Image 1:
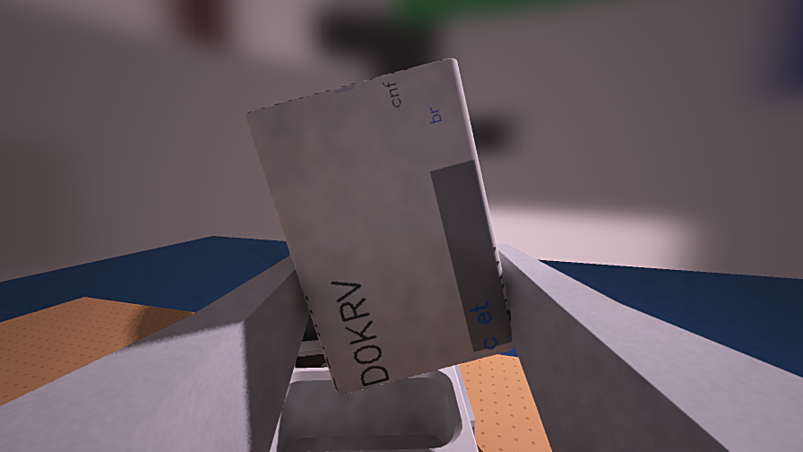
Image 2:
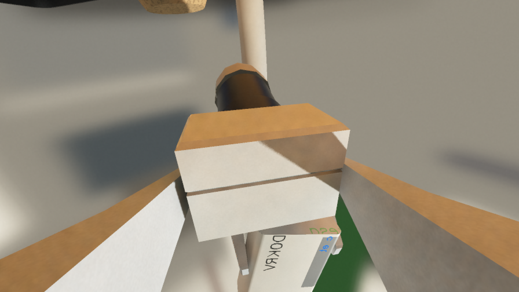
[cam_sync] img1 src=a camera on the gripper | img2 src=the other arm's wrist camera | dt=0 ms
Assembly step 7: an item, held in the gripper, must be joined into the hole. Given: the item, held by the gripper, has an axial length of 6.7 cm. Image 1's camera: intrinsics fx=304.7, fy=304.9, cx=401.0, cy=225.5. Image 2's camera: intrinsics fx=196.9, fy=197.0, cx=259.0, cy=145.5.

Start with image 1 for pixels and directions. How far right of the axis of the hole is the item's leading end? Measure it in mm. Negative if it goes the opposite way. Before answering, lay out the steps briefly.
Leading end at (422, 348), hole at (357, 403)
Gap along the axis ≈ 15.8 mm
Pushed straight in, it lands at (423, 400)
Its miss has a component of 66.3 px right
Scale that way ≈ 3.57 px/mm
Offset = 66.3 / 3.57 = 18.6 mm
Answer: +18.6
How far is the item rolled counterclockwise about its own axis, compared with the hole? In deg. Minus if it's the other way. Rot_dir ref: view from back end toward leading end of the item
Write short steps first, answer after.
Across its leading end, its midline runs from (340, 370) to (506, 326)
Matched to the hole, that would run from (340, 368) to (507, 328)
So it's rolled about 2° counterclockwise
Answer: +2
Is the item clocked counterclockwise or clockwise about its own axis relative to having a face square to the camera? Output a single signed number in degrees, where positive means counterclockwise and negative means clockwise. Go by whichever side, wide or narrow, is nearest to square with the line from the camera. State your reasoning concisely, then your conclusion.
Across its leading end, its midline runs from (340, 370) to (506, 326)
Square to the camera, that would run from (339, 372) to (504, 324)
So it's rolled about 3° clockwise
Answer: -3
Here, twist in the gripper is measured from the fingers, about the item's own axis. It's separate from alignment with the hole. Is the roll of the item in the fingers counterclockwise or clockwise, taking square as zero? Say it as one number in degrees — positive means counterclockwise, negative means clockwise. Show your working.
Across its leading end, its midline runs from (340, 370) to (506, 326)
Square in the fingers, that would run from (340, 368) to (507, 328)
So it's rolled about 2° counterclockwise
Answer: +2
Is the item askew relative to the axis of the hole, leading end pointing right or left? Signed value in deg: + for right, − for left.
+13
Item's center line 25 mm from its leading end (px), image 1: (399, 262)
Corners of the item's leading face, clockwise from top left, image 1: (345, 348), (493, 309), (522, 348), (332, 397)
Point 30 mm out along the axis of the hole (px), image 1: (352, 301)
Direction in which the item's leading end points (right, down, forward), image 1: [0.25, 0.95, 0.16]
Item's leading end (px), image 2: (296, 218)
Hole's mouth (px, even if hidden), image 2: (262, 201)
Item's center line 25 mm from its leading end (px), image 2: (285, 249)
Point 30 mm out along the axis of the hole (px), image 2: (264, 241)
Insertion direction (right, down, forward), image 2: [-0.04, -0.89, -0.45]
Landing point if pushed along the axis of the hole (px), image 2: (297, 195)
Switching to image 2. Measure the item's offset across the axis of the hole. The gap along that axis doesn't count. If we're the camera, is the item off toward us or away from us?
away from us
